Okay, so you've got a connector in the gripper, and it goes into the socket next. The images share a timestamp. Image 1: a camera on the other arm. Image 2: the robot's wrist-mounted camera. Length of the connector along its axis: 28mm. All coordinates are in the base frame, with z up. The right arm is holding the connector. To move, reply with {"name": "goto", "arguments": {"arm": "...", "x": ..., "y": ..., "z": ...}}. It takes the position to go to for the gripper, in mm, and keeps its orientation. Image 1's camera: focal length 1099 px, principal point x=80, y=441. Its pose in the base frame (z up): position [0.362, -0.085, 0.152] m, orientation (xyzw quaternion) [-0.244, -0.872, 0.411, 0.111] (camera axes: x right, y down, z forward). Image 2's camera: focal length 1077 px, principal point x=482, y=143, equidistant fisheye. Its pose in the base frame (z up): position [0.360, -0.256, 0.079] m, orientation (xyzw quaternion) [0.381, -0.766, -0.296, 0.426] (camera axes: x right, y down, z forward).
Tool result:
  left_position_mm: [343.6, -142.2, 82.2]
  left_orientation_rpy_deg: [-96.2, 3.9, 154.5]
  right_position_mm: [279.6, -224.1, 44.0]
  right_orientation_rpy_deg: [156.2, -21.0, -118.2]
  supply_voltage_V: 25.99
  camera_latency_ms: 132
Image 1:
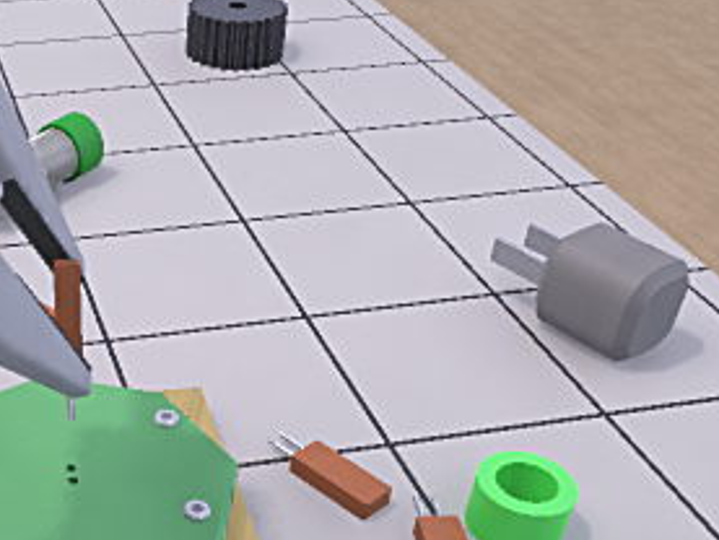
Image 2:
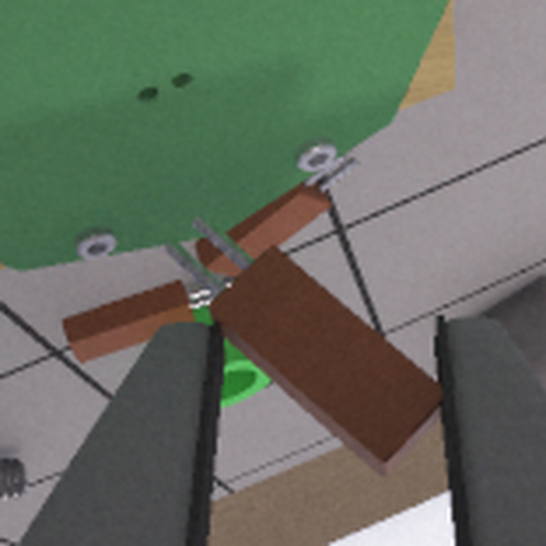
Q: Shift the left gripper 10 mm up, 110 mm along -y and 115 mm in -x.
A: {"name": "goto", "arguments": {"arm": "left", "x": 228.6, "y": -252.2, "z": 92.2}}
